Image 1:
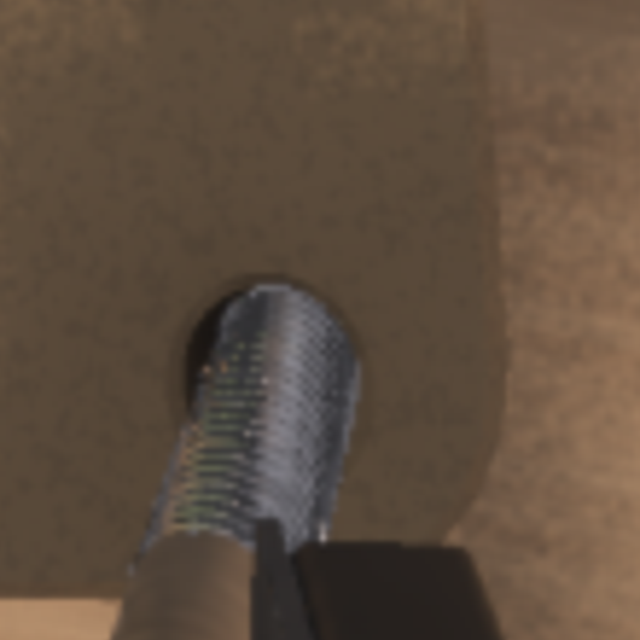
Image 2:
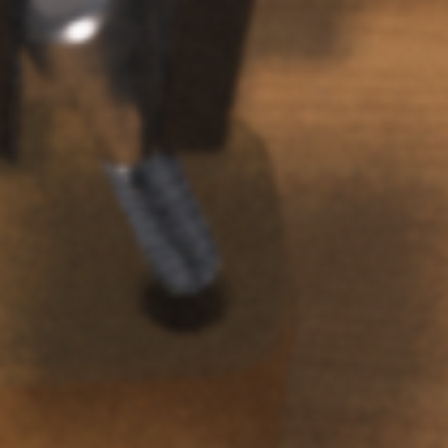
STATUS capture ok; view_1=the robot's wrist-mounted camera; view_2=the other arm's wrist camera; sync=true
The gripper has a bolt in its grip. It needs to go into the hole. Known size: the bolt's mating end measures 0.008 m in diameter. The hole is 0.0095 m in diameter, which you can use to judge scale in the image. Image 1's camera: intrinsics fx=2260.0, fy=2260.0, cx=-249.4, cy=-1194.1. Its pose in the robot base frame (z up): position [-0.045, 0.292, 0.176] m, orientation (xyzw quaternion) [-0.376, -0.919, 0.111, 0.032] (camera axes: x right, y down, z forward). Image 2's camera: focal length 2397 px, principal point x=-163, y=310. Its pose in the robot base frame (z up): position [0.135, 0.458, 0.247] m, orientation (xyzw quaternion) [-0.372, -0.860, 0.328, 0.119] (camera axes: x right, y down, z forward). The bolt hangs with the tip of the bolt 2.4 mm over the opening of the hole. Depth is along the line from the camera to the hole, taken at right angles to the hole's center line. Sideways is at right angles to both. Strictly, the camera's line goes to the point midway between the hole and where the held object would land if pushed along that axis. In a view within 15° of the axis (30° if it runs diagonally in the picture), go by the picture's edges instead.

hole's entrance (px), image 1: x=270, y=389
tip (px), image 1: x=287, y=360
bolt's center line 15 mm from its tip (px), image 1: x=246, y=505
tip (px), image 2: x=188, y=266
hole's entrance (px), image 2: x=183, y=296
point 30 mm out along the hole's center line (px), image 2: x=203, y=114
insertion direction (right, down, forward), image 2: [0.04, 0.65, 0.76]
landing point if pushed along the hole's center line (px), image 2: x=186, y=280
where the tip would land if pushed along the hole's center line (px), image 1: x=279, y=341
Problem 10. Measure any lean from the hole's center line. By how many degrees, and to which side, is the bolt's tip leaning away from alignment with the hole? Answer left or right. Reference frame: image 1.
19 degrees, right
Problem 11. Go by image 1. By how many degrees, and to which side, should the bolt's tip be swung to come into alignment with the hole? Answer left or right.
19 degrees, left
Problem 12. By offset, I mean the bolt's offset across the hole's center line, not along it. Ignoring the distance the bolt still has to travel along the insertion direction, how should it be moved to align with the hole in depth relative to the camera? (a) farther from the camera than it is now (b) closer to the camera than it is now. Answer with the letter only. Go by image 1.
a
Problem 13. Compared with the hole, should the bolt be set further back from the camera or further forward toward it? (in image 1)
Further back
